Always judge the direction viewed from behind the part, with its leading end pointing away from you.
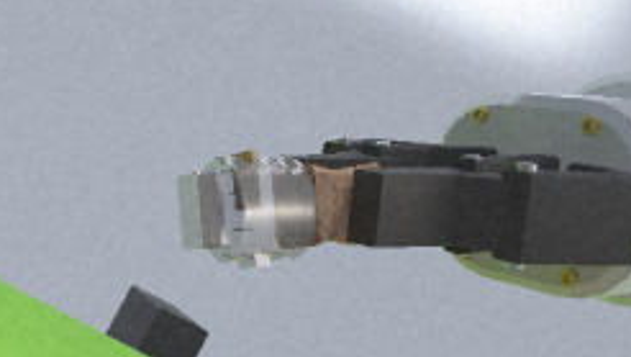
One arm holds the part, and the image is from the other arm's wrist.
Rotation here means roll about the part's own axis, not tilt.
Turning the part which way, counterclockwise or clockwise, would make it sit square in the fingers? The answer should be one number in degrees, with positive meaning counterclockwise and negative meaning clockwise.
15
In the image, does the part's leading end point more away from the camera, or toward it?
Toward
